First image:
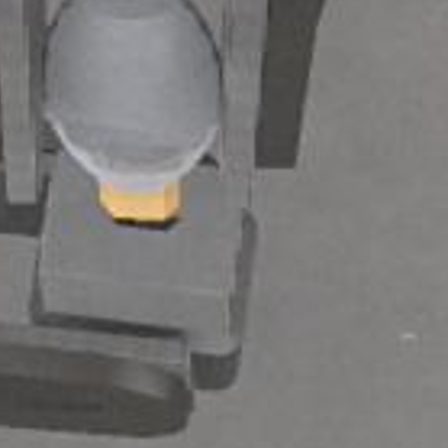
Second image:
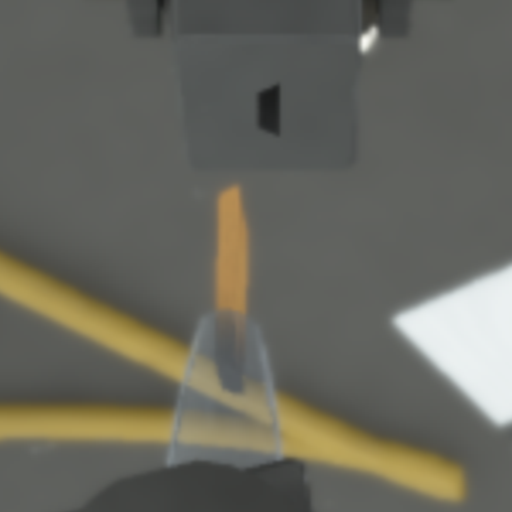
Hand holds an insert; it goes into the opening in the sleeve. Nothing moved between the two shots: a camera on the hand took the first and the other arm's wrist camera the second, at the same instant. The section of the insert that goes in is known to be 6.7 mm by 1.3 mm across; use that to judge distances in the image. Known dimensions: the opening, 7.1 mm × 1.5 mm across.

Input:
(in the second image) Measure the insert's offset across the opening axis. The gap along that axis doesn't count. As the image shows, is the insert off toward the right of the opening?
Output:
No
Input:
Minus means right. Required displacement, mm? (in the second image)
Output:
-2 mm
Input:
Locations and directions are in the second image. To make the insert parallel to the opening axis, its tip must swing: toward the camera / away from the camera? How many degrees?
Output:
0.8° toward
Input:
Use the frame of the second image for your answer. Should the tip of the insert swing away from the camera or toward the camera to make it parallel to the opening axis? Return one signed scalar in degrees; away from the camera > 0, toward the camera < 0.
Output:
-0.8
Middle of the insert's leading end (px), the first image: (139, 211)
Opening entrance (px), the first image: (143, 220)
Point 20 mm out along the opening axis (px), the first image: (142, 117)
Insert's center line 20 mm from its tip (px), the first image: (133, 104)
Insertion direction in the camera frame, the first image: [0.02, 0.16, 0.99]
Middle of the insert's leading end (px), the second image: (233, 208)
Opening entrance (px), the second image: (268, 110)
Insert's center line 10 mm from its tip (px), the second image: (229, 351)
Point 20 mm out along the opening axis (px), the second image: (266, 395)
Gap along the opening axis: 7 mm
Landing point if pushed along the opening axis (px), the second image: (234, 111)
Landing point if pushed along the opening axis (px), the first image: (139, 244)
